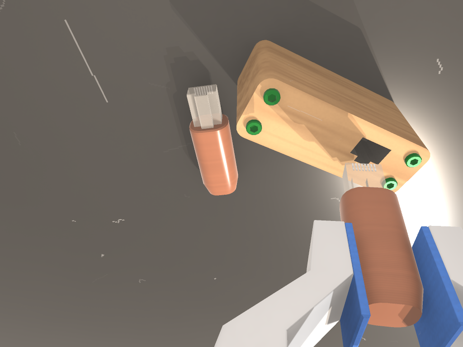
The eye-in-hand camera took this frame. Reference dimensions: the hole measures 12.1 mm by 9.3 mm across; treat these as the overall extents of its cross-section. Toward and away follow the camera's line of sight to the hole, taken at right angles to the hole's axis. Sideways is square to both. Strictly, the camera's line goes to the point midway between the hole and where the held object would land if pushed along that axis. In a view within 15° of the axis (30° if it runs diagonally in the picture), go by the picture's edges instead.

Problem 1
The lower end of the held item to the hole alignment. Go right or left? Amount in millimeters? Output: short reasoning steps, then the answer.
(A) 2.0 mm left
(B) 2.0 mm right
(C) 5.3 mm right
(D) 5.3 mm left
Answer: Tip at [361, 170], hole at [370, 151]
Gap along the axis ≈ 5.0 mm
Pushed straight in, it lands at [357, 161]
Its miss has a component of 16.2 px left
Scale that way ≈ 3.03 px/mm
Offset = 16.2 / 3.03 = 5.3 mm
Answer: C
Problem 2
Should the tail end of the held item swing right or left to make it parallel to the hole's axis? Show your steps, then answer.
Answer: Tip at [361, 170]
50 mm back along its center line: [388, 308]
If it were straight, that would be at [418, 301]
The difference has a component of 30.5 px left
At about 4.44 px/mm, that's 30.5 / 4.44 = 6.9 mm
Its tail end leans asin(6.9 / 50) = 8° that way, so its tip points right
Answer: Right
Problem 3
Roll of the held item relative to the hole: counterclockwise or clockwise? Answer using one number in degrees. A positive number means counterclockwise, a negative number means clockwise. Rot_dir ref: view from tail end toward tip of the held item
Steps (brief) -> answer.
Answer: Across its tip, its midline runs from [343, 169] to [378, 170]
Matched to the hole, that would run from [347, 163] to [375, 176]
So it's rolled about 28° counterclockwise
Answer: 28
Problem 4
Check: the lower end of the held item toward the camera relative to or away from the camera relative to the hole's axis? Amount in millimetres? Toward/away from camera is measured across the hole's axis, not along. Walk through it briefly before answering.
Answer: Tip at [361, 170], hole at [370, 151]
Gap along the axis ≈ 5.0 mm
Pushed straight in, it lands at [357, 161]
Its miss has a component of 4.2 px away from the camera
Scale that way ≈ 2.19 px/mm
Offset = 4.2 / 2.19 = 1.9 mm
Answer: Away, 1.9 mm
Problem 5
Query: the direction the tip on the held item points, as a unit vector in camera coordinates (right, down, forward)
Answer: [0.14, -0.68, 0.72]
